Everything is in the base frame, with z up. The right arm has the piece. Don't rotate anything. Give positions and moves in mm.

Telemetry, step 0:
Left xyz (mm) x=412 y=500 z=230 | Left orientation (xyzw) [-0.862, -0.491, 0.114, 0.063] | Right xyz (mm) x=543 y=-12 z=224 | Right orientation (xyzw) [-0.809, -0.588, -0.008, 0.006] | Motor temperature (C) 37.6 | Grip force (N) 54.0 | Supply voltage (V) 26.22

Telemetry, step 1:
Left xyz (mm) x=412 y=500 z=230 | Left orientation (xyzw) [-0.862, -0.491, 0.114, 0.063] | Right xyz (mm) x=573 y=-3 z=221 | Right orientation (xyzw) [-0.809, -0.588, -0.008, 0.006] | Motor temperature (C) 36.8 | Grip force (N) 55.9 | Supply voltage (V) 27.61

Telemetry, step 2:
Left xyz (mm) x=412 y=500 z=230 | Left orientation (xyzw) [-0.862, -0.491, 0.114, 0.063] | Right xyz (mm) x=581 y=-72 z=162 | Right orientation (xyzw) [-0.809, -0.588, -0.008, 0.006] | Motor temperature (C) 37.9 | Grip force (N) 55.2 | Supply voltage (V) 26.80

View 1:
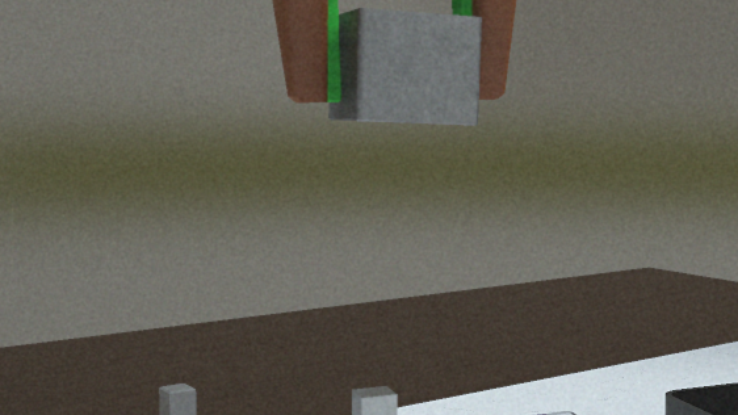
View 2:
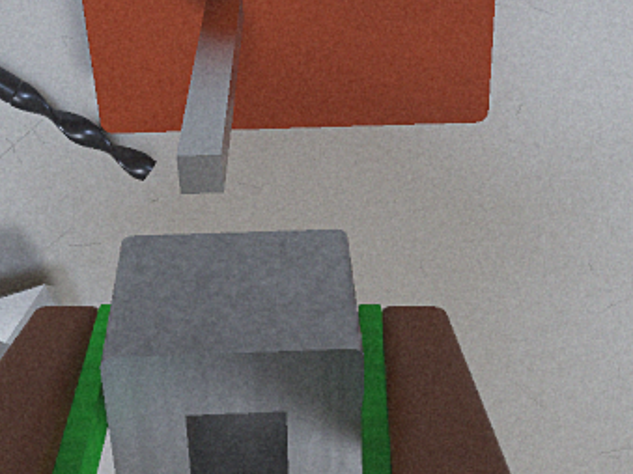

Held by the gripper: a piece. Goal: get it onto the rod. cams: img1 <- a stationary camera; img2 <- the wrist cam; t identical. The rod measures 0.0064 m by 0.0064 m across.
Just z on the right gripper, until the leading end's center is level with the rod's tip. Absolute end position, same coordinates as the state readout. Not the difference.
x=581 y=-72 z=114

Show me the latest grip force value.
55.2 N

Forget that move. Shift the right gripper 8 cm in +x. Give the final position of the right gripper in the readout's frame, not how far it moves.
x=661 y=-72 z=162
